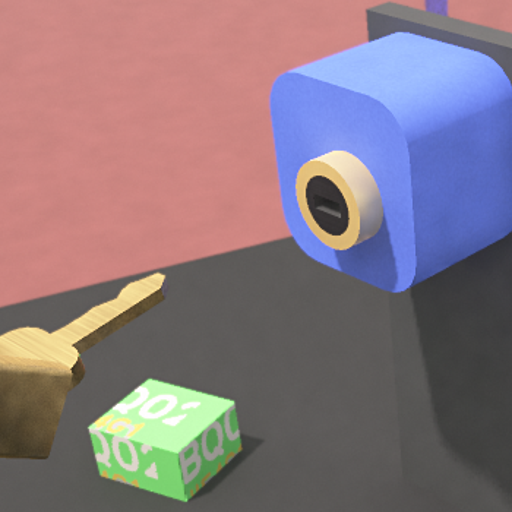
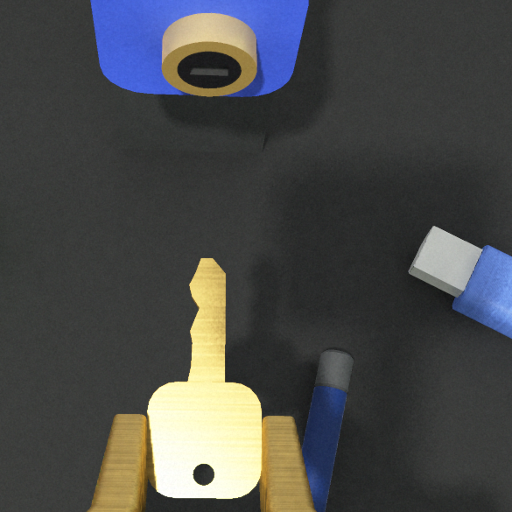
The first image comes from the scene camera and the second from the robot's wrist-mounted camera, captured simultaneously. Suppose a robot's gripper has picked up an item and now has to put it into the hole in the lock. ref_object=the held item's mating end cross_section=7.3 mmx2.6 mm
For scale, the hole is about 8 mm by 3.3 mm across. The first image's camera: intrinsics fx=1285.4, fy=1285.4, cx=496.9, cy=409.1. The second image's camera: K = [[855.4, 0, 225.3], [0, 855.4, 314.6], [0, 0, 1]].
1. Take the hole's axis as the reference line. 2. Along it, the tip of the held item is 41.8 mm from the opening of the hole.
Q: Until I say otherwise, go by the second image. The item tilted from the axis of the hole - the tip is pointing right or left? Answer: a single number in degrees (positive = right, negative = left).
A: 0
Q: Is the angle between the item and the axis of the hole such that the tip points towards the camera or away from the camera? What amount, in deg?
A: Towards, 9°
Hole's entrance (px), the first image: x=327, y=205
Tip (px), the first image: x=163, y=280
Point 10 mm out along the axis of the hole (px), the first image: x=291, y=222
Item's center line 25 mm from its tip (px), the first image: x=54, y=350
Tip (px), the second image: x=206, y=259
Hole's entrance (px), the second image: x=209, y=70
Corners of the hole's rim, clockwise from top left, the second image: x=190, y=65, x=229, y=66, x=228, y=75, x=189, y=74
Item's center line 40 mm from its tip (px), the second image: x=203, y=472
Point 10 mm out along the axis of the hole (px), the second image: x=208, y=113
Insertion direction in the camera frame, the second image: [0.00, -0.95, 0.30]
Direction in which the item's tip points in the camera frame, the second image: [0.01, -0.99, 0.16]
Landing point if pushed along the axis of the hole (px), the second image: x=209, y=70
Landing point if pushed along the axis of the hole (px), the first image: x=327, y=205
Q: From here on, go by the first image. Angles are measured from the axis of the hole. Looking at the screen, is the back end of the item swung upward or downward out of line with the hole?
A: downward
